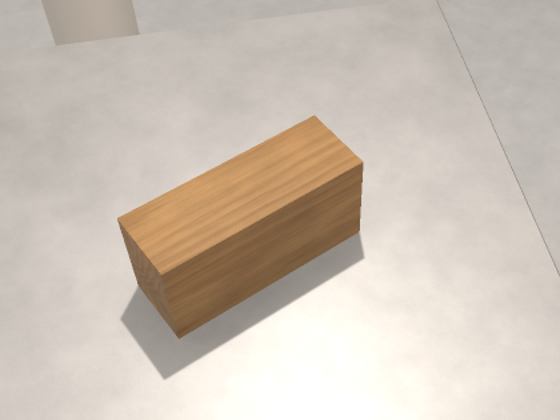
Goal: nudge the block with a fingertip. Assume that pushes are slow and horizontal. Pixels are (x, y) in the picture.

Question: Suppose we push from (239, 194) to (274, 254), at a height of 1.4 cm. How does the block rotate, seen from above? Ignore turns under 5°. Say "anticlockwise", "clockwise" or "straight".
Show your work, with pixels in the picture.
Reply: In the picture, it goes mostly down.
The center of mass is at (247, 225). Projected to the push's height, it's at (250, 246).
The push's line passes right of the center of mass.
Pushing down, right of the center of mass, turns it clockwise.
Answer: clockwise
